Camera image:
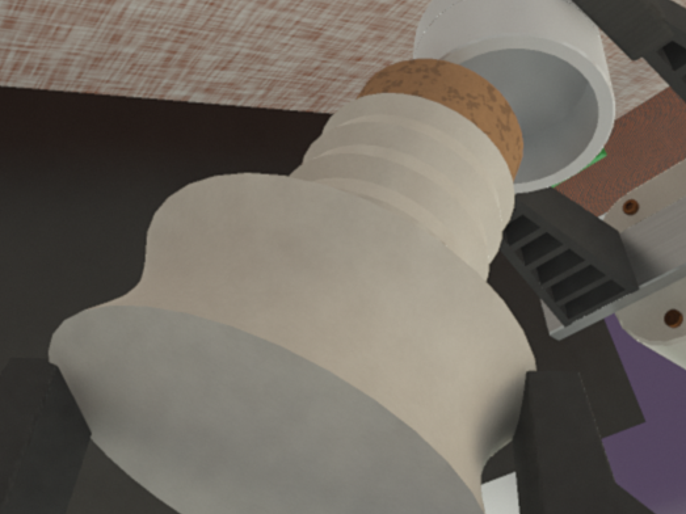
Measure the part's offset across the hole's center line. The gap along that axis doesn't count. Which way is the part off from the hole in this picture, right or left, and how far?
Left, 12.8 mm

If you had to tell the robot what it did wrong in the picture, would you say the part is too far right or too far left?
I'd say it's too far left.

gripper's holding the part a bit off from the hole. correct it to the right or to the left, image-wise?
to the right

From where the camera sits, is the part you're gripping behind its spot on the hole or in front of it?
In front

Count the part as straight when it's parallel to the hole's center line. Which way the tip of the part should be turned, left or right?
It should be turned to the left.

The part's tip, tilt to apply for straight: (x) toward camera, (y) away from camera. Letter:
x
